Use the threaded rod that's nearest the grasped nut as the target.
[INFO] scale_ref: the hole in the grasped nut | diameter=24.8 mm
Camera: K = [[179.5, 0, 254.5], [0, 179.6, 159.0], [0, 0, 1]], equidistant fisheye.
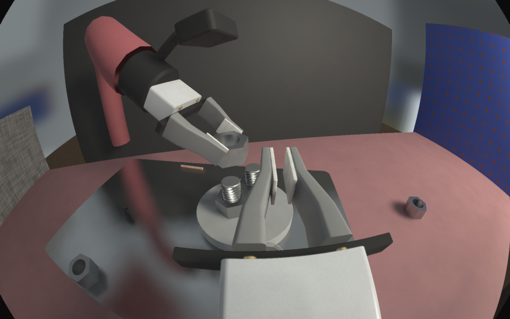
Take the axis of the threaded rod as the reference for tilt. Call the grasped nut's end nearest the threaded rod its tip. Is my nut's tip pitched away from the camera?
Yes.
